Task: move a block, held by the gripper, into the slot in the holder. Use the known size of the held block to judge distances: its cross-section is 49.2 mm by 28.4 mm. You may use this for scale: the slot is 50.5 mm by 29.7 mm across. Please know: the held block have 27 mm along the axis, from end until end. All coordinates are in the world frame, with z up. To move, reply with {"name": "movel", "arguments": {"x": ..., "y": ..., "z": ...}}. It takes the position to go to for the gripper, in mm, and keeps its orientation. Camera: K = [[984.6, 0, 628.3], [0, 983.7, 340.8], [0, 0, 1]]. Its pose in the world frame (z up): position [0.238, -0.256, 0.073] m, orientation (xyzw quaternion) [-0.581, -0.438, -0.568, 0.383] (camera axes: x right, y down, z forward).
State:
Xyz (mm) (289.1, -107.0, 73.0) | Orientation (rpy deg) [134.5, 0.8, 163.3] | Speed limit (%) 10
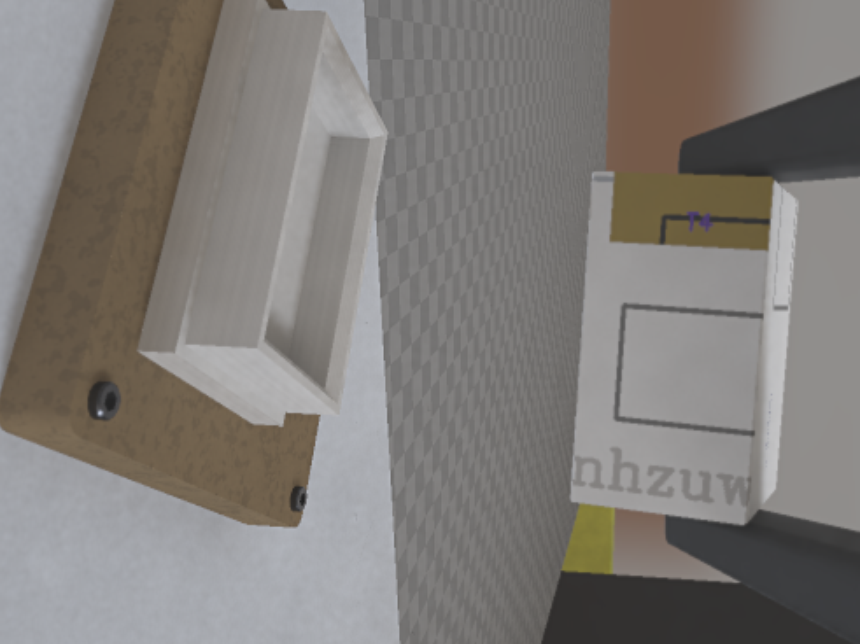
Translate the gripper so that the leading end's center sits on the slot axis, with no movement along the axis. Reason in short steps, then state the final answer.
Now at (289.1, -107.0, 73.0)
Move by (-14.2, 9.7, 0.0)
x: 289.1 - 14.2 = 274.9
y: -107.0 + 9.7 = -97.3
z: 73.0 + 0.0 = 73.0
So: {"name": "movel", "arguments": {"x": 274.9, "y": -97.3, "z": 73.0}}
